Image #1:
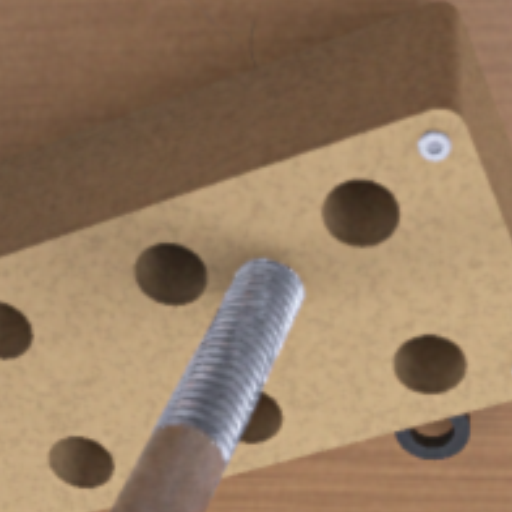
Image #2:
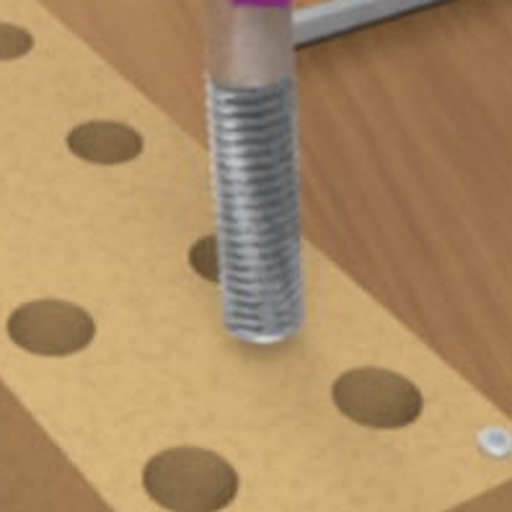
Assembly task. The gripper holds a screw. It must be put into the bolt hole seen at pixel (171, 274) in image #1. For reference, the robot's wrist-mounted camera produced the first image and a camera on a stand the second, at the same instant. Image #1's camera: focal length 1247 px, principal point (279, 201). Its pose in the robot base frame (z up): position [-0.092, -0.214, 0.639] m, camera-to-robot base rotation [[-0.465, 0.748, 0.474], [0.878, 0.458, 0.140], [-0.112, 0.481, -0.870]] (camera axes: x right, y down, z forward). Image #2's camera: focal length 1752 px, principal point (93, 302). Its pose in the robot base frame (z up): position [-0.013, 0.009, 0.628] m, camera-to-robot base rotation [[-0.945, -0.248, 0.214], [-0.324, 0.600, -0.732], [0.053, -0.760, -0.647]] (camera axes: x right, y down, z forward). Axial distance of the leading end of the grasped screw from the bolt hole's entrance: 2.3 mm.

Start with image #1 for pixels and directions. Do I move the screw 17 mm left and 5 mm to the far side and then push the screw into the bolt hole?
No. Tilt the screw's rear end 9° right and 9° to the near side, pivoting on its leading end. Then make that move, and push it straight in.
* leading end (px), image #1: (271, 284)
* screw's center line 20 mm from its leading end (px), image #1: (231, 364)
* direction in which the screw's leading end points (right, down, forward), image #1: [0.30, -0.56, 0.77]
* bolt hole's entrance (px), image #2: (230, 259)
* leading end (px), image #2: (263, 323)
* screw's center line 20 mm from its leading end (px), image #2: (256, 198)
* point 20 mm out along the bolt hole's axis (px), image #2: (244, 151)
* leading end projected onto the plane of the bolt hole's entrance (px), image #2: (261, 335)
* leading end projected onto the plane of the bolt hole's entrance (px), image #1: (272, 277)
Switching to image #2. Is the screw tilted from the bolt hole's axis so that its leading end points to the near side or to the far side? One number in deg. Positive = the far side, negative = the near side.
-9
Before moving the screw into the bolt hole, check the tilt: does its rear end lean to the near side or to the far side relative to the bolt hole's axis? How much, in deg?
far side, 9°
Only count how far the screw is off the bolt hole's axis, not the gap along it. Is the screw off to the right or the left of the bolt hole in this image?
The right
